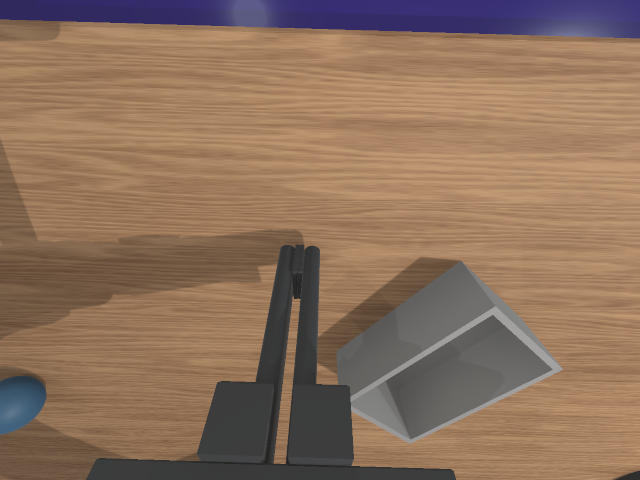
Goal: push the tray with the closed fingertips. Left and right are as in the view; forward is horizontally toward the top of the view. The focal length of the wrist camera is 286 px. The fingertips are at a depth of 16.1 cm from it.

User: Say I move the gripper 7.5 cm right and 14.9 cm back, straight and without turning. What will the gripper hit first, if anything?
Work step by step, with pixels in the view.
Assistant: Path of the gripper's tip: (300, 258) to (398, 412)
Height above the table: 1.3 cm to 1.3 cm
After 6.7 cm, a finger hits the tray at (366, 387).
Answer: The tray

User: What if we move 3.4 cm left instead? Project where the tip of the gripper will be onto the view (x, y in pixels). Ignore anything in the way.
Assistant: (239, 257)

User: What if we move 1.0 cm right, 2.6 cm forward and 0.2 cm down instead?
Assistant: (318, 215)
